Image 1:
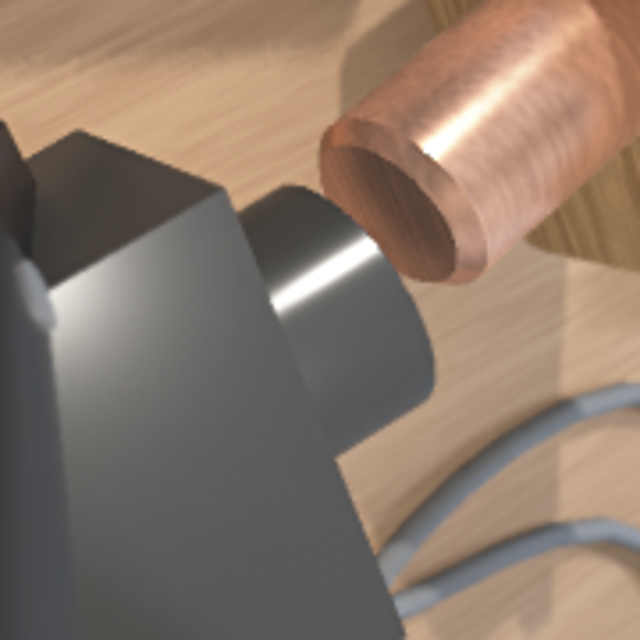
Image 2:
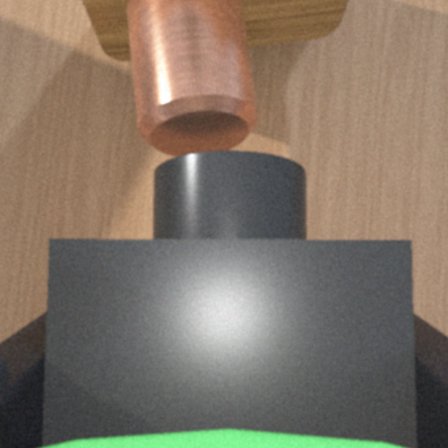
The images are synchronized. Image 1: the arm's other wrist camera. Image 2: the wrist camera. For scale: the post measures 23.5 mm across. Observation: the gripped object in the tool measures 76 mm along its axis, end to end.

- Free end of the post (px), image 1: (383, 215)
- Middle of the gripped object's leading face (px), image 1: (345, 294)
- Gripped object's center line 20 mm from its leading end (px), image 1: (197, 385)
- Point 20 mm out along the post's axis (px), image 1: (252, 328)
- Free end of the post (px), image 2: (199, 136)
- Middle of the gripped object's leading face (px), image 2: (229, 174)
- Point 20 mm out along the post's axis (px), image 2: (211, 235)
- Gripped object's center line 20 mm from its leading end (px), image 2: (229, 278)
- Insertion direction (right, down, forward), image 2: [-0.12, -0.98, 0.17]
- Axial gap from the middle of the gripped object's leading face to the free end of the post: 8.5 mm
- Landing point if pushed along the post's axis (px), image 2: (224, 133)
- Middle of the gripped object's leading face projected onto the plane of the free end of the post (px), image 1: (398, 248)

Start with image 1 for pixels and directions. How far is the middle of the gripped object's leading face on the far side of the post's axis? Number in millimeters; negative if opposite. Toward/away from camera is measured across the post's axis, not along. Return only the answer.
3.0

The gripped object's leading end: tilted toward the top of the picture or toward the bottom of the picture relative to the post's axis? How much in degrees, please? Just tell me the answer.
9.0° down

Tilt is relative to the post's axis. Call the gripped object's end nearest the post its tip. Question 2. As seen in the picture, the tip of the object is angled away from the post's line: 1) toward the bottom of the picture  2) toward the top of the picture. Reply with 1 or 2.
1

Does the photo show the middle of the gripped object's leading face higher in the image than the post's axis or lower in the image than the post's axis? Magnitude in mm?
3.8 mm lower
